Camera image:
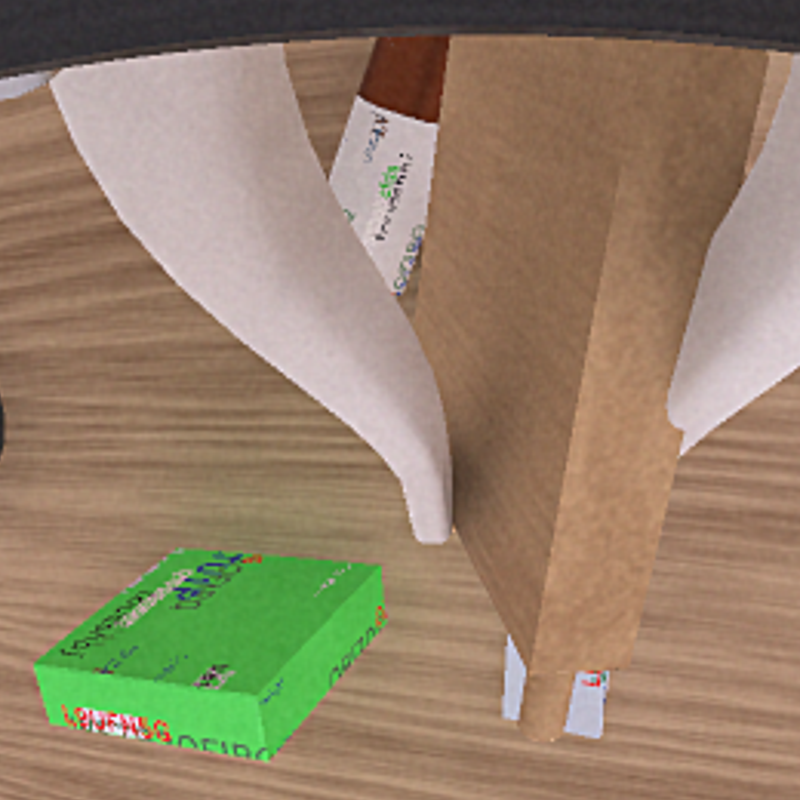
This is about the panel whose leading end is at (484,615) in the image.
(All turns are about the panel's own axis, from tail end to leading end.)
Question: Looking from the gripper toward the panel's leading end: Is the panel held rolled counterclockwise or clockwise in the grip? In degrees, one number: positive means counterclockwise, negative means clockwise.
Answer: +17.8
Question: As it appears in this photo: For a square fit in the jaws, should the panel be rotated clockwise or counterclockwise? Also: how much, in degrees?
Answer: 17.8 degrees clockwise
